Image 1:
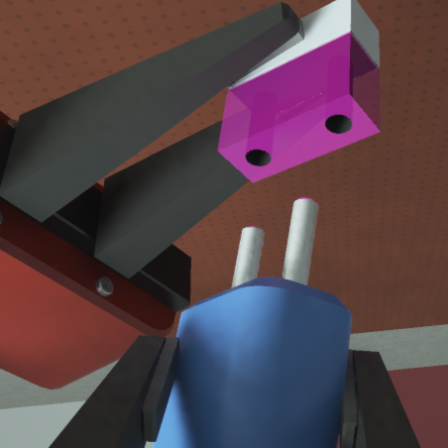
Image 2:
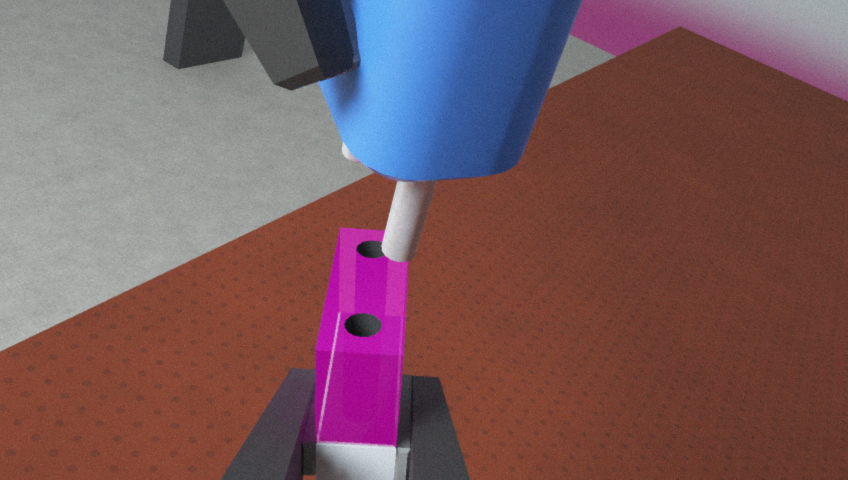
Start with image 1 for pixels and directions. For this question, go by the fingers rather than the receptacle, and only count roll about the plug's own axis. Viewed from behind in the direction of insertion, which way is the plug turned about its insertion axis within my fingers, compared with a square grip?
Clockwise

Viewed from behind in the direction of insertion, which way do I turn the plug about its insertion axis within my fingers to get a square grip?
Anticlockwise

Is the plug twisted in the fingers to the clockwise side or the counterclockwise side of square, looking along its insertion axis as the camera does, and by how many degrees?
the clockwise side, 30 degrees

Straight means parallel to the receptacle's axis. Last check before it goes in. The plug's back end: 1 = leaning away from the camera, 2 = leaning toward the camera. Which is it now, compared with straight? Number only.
1

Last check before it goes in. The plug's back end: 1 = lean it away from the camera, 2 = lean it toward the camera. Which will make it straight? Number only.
2

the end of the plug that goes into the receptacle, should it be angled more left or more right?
left

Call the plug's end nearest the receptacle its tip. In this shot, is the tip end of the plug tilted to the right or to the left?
It's tilted to the right.

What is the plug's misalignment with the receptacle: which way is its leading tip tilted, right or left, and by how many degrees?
Right, 4 degrees

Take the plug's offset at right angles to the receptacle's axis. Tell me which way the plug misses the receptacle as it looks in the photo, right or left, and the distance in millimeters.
Left, 2.3 millimeters

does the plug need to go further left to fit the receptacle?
no

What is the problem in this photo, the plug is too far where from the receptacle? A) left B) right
A

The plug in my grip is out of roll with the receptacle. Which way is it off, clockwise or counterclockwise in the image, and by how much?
Counterclockwise, by 22°.

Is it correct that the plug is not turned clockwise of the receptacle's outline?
Yes

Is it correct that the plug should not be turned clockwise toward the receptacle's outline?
No

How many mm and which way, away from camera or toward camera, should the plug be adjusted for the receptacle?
2.7 mm toward the camera.

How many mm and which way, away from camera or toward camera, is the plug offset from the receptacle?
2.7 mm away from the camera.

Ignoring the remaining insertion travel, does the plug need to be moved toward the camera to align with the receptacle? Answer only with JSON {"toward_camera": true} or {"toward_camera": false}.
{"toward_camera": true}
